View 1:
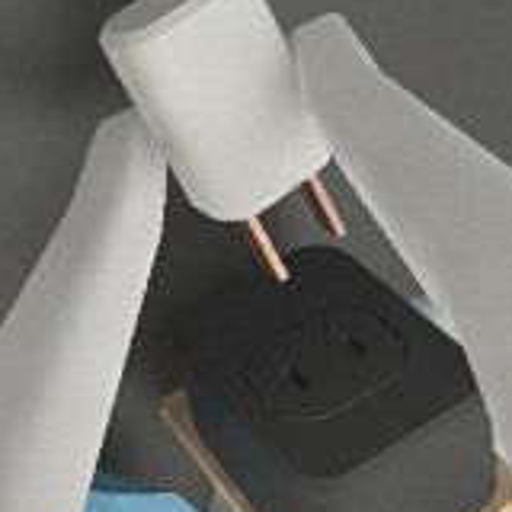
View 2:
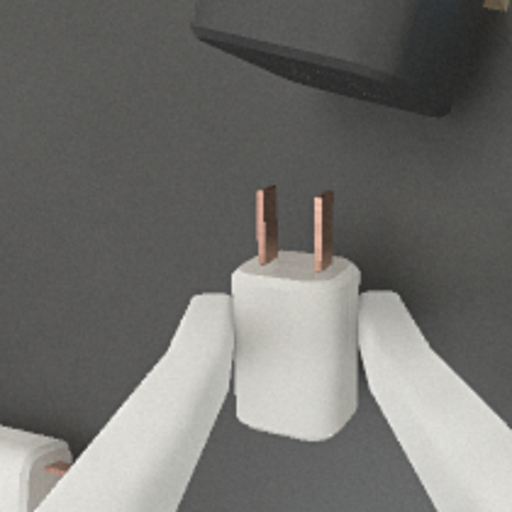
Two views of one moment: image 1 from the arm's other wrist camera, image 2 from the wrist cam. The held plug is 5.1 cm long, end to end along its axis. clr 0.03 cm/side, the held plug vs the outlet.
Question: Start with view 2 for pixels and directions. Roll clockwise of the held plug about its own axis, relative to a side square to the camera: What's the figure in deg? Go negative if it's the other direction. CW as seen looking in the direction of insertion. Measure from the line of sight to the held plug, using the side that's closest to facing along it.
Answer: -24.6
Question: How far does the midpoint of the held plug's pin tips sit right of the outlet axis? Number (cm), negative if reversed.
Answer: -0.03
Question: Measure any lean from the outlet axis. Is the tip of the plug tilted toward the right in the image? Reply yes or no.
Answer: no
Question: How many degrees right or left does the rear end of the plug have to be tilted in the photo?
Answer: 15.6° left.
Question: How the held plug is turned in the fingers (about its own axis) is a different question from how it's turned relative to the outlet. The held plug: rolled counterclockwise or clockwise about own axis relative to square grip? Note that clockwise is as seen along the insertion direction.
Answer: counterclockwise
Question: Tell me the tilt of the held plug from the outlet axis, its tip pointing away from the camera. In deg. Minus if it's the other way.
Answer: -10.0
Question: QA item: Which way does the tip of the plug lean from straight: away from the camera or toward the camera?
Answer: The tip leans 10.0° toward the camera.
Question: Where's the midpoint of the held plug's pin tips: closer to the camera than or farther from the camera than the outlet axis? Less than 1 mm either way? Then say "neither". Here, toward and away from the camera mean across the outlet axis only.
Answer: farther
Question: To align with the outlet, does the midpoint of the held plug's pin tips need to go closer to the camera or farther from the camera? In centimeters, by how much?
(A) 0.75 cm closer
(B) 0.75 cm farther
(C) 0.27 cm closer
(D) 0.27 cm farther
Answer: C
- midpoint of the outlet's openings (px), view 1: (324, 360)
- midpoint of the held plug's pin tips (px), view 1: (306, 253)
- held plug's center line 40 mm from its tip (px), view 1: (200, 57)
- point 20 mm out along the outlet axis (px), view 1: (309, 274)
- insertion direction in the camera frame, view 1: [0.18, 0.86, 0.47]
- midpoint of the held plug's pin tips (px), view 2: (295, 190)
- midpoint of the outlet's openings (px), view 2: (327, 79)
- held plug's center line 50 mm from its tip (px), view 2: (296, 411)
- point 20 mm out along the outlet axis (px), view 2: (299, 179)
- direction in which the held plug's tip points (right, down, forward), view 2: [-0.01, -0.94, -0.34]
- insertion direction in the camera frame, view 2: [0.26, -0.95, -0.18]
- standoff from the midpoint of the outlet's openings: 2.24 cm
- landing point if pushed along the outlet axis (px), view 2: (325, 80)
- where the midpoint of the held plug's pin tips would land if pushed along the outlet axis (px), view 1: (323, 349)
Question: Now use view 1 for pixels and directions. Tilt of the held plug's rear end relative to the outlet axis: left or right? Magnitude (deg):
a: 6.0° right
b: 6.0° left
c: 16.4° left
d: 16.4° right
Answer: c
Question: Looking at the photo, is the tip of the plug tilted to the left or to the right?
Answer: To the right.
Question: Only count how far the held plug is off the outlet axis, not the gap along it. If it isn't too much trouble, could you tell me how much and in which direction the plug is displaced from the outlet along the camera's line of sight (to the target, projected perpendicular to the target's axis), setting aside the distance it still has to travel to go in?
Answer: 2.7 mm away from the camera
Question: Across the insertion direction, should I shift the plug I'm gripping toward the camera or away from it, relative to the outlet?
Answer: I should shift it toward the camera.
